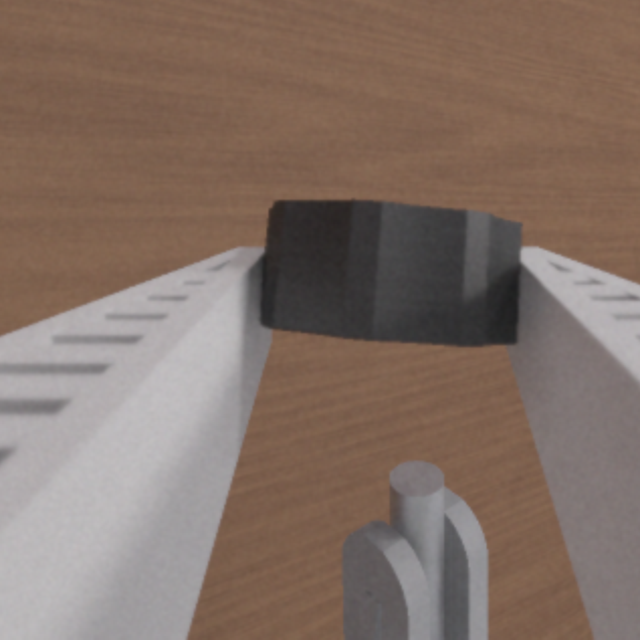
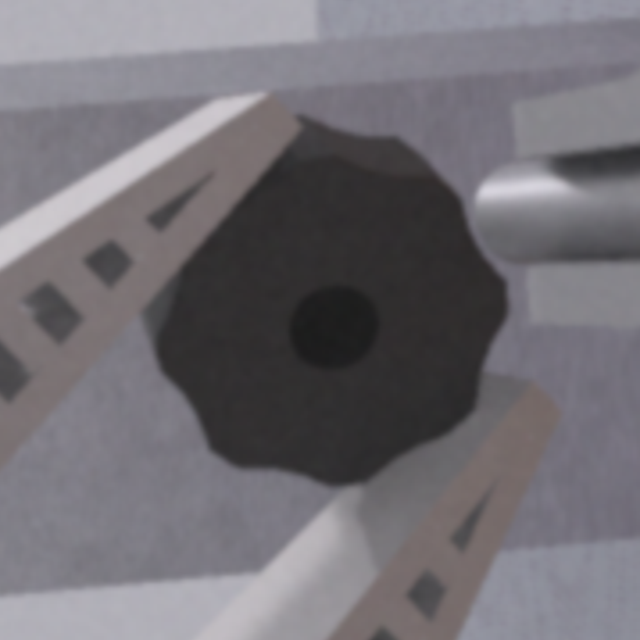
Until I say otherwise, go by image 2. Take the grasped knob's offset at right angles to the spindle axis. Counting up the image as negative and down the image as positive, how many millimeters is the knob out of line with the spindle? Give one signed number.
+8.4 mm
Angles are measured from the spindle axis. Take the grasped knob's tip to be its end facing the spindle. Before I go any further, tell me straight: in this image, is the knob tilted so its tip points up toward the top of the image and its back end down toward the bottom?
No
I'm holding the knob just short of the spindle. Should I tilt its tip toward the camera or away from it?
Away from the camera.
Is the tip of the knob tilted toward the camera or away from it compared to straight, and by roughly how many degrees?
Toward the camera, 13.3°
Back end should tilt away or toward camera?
toward
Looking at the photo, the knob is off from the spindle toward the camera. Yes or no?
Yes
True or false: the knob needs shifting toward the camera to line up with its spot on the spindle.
False
